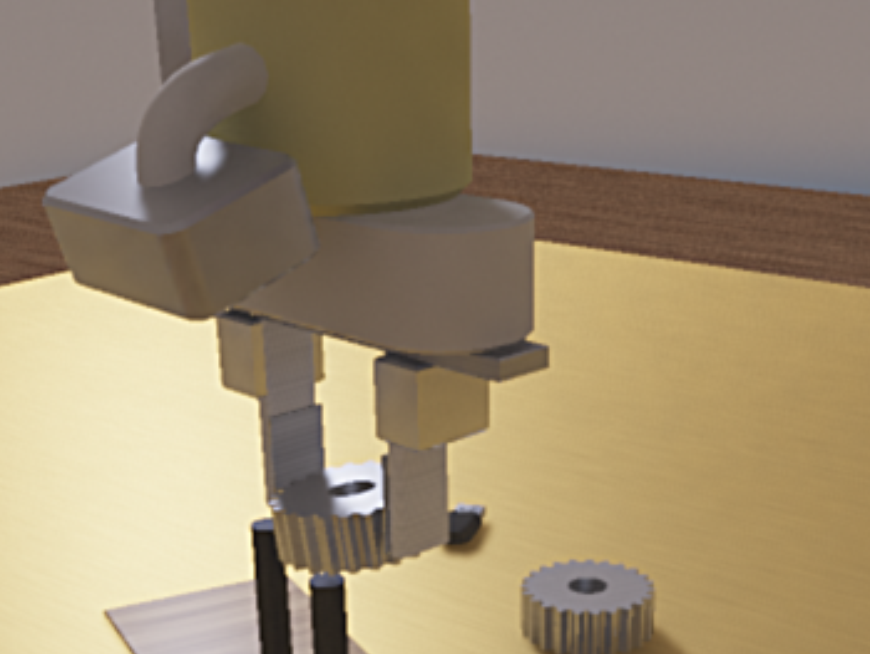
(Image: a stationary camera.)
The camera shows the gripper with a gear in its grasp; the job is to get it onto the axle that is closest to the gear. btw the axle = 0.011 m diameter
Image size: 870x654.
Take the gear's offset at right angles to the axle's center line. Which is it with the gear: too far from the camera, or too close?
Too close to the camera, 4.1 mm.
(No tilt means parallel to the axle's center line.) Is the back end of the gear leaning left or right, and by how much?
Left, 6°
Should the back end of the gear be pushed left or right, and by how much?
Right, 6°
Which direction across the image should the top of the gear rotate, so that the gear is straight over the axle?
Right
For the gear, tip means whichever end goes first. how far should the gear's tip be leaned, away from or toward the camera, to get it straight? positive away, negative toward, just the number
+2°
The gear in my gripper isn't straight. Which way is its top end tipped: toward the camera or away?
Away from the camera.
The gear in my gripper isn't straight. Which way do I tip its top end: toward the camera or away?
Toward the camera.
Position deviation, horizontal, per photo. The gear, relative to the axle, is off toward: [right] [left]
Right
